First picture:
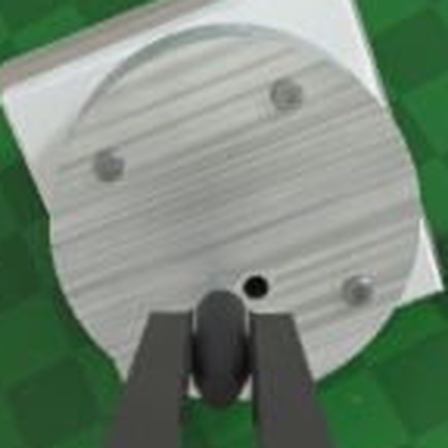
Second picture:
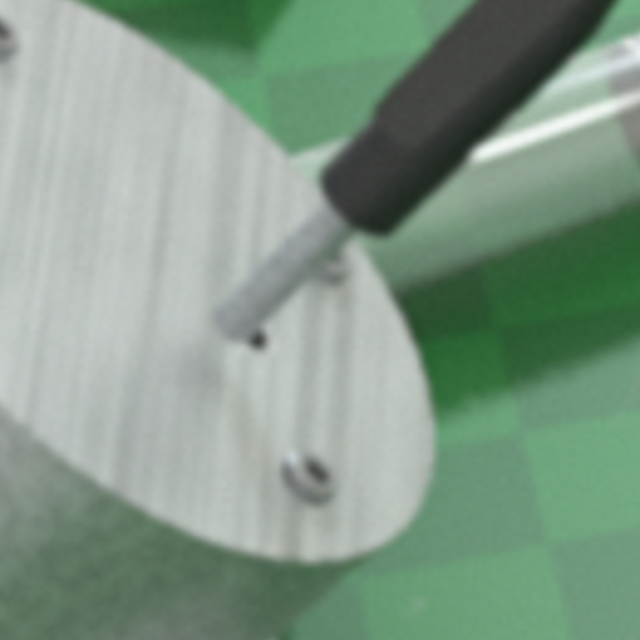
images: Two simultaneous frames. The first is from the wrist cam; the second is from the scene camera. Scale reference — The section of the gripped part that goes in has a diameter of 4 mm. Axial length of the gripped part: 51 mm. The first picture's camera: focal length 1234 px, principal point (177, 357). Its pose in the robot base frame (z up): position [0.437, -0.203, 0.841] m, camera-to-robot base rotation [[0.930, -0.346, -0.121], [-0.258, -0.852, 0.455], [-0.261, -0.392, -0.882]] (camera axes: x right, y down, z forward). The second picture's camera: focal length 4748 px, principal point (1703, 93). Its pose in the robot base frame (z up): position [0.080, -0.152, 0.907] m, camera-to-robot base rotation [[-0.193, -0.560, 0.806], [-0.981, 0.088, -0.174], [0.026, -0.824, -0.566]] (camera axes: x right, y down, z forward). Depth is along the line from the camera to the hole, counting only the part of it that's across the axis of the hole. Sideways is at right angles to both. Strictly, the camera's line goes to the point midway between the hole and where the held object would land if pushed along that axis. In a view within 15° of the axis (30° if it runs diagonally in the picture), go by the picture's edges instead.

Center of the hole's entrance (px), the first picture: (255, 287)
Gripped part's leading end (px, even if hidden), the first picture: (221, 283)
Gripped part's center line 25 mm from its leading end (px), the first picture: (220, 328)
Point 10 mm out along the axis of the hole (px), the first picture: (260, 306)
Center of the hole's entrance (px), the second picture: (247, 330)
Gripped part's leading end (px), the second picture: (226, 329)
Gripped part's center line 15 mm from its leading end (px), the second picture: (335, 222)
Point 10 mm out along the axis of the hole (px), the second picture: (324, 261)
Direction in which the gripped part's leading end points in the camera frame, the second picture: [-0.72, 0.62, 0.31]
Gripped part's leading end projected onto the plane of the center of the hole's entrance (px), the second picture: (210, 344)
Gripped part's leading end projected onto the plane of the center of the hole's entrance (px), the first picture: (221, 279)
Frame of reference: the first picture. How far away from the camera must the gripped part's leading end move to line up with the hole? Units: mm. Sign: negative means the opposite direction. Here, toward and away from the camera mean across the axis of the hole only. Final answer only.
+2.8
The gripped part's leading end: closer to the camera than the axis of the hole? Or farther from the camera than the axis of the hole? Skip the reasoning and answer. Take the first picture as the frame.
Closer
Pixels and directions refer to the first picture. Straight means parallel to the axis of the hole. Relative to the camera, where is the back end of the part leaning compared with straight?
Toward the camera
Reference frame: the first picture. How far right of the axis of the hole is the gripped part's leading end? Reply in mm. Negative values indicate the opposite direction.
-5.7
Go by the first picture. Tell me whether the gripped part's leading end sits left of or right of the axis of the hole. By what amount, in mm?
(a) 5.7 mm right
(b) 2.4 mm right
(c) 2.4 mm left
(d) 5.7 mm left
d
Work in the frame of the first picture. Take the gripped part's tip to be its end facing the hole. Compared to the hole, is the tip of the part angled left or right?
Right.
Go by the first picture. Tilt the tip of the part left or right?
Left
